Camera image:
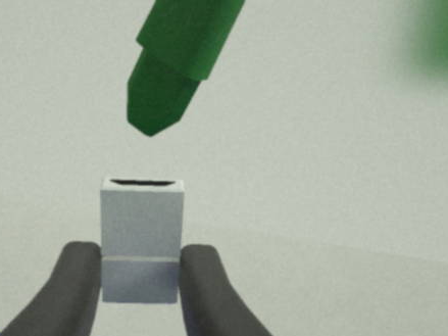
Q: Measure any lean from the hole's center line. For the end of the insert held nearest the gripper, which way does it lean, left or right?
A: right

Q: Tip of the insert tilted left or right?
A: Left

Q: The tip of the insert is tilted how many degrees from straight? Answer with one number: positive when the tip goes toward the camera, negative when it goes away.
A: -8°

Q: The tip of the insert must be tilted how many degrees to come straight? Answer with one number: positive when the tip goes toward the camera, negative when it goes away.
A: +8°

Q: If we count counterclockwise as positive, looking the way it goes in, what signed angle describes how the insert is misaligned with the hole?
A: -30°

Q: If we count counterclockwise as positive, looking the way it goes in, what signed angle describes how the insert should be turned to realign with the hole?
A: 30°

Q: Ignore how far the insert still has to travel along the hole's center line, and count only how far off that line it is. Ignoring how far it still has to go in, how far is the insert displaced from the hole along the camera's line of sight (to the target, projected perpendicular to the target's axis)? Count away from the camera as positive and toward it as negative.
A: -3 mm

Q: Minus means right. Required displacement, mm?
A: -1 mm

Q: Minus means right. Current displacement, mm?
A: 1 mm

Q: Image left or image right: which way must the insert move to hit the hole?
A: Image right
